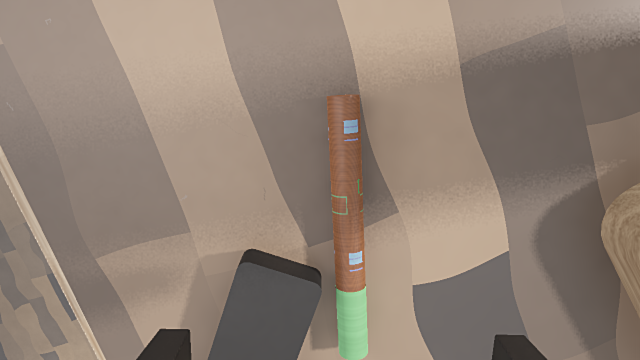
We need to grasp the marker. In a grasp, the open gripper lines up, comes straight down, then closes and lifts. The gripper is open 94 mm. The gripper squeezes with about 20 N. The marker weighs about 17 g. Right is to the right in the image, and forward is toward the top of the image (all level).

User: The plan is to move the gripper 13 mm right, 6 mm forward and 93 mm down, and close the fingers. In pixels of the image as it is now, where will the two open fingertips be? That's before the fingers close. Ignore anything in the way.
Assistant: (265, 228) and (446, 232)

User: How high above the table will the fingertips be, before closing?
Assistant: 9 mm

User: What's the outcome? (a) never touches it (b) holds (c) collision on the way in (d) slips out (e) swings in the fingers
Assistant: b
